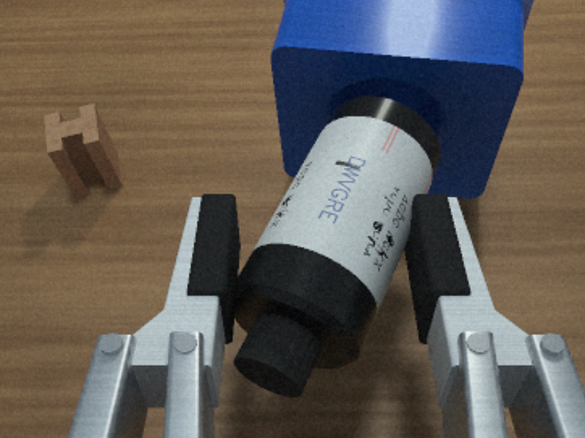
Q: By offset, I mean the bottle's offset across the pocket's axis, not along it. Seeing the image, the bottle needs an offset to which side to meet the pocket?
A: The left

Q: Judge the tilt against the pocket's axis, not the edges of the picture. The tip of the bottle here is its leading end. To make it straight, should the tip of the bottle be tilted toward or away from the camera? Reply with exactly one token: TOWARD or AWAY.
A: TOWARD

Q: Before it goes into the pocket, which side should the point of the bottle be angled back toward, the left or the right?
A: It should be angled back toward the left.

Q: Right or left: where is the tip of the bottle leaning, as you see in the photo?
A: right

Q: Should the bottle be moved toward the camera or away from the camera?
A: away from the camera
